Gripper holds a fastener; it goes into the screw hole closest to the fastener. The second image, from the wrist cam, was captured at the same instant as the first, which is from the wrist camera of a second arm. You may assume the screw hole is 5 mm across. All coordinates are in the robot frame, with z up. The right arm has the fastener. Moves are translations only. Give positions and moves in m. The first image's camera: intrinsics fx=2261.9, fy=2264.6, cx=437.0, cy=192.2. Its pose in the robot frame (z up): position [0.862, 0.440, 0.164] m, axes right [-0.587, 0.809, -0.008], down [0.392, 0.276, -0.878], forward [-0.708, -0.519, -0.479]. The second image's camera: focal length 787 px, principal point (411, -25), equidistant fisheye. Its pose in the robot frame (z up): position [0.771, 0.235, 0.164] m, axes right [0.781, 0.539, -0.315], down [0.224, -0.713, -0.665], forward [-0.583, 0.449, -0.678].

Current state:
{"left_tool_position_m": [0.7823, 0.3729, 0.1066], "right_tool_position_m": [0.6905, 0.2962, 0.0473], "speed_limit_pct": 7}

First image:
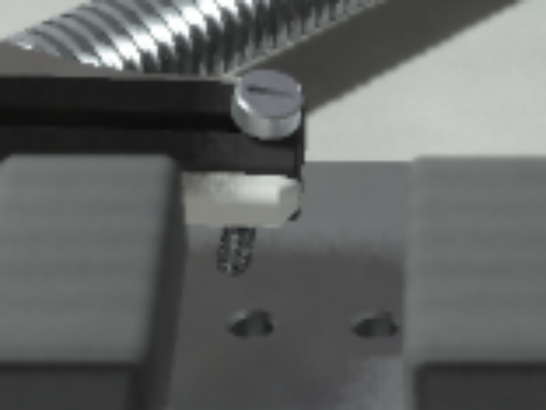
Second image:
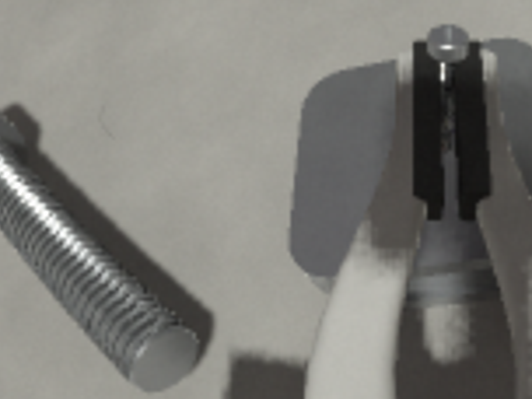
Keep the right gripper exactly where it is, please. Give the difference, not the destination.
[0.0000, 0.0000, 0.0000]
